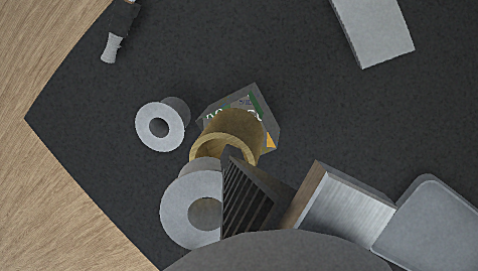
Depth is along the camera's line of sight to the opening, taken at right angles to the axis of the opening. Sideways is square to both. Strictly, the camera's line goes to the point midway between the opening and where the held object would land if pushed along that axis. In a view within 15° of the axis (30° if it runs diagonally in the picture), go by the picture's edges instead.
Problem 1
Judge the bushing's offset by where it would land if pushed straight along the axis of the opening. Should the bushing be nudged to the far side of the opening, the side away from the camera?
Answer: No
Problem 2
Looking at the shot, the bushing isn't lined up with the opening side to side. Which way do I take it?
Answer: Right
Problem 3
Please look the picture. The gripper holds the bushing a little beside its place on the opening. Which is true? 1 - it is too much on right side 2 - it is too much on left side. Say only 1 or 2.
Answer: 2
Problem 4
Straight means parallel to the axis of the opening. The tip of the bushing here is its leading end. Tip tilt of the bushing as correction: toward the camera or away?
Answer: As correction, the tip should be tilted 14.5° toward the camera.
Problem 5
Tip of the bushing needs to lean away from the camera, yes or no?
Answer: No
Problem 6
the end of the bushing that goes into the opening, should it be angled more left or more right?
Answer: right
